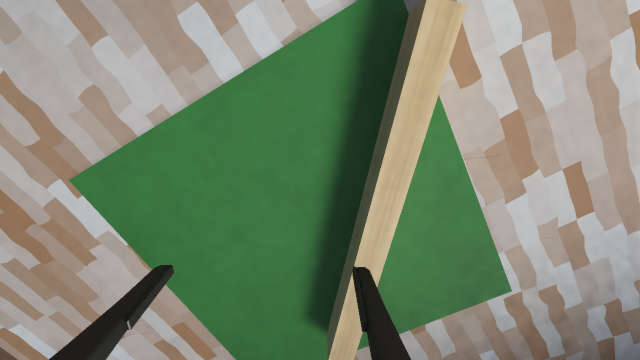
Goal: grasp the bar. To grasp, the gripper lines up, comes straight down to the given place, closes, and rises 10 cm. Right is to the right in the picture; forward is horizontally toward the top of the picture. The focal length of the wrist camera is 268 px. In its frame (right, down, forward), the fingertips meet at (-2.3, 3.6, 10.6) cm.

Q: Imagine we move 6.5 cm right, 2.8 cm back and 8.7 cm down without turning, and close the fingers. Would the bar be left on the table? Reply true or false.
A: false
